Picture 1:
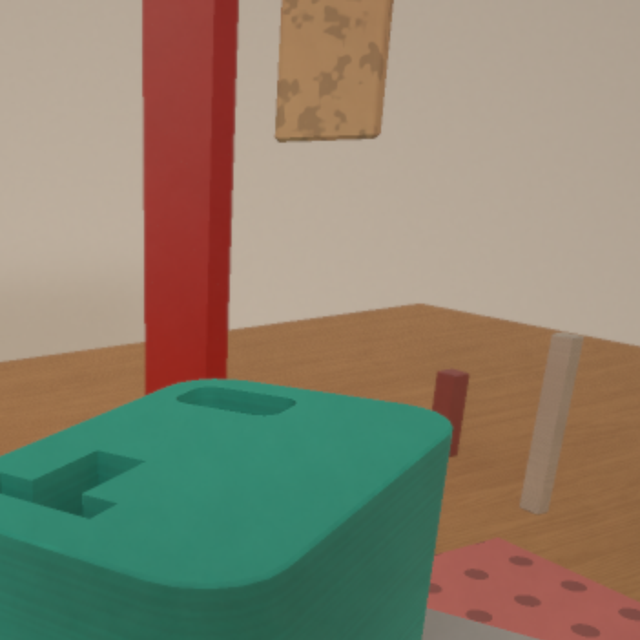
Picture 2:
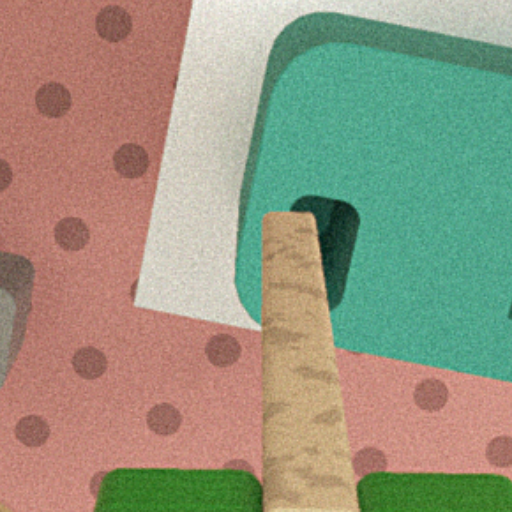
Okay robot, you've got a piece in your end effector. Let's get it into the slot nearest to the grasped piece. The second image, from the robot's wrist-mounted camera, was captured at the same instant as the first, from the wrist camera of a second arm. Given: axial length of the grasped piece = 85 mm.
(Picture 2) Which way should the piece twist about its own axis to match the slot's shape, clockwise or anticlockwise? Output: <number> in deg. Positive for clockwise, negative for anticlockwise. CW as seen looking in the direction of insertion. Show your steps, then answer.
Across its tip, its midline runs from [266, 265] to [309, 265]
Matched to the slot, that would run from [267, 261] to [308, 269]
So it's rolled about 11° anticlockwise
Answer: 11

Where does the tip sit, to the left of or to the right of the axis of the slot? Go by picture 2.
left

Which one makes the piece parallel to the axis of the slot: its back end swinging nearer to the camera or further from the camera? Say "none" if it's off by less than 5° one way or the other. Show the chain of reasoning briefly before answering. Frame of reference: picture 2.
Tip at [288, 265]
50 mm back along its center line: [298, 414]
If it were straight, that would be at [298, 414]
The difference has a component of 0.0 px nearer to the camera
At about 8.98 px/mm, that's 0.0 / 8.98 = 0.0 mm
Its back end leans asin(0.0 / 50) = 0° that way
Answer: none

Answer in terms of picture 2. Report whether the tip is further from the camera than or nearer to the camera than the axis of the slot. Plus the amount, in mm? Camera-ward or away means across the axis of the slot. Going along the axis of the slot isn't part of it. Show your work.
Picture 2: tip at [288, 265], slot at [316, 254]
Picture 1: tip at [326, 140], slot at [235, 400]
Let g be the gap along the axis, d the offset away from picture 2's camera, and s the offset to the right in picture 2
s ≈ -4.7 mm
In picture 2 it looks 1.0 mm out along the axis: 0.3 g + 0.95 d + 0.03 s = 1.0
In picture 1 it looks 42.4 mm out along the axis: 0.96 g + 0.05 d - 0.27 s = 42.4
Solving: g = 43.5 mm, d = -12.5 mm
Answer: 12.5 mm nearer
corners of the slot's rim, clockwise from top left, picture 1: [168, 400], [203, 384], [303, 400], [271, 418]
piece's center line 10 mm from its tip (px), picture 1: [331, 71]
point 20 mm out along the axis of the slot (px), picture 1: [239, 290]
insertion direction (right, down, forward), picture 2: [0.03, -0.19, 0.98]
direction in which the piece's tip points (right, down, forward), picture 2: [0.03, -0.19, 0.98]
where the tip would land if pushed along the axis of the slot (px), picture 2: [282, 189]
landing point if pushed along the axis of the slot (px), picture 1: [308, 397]
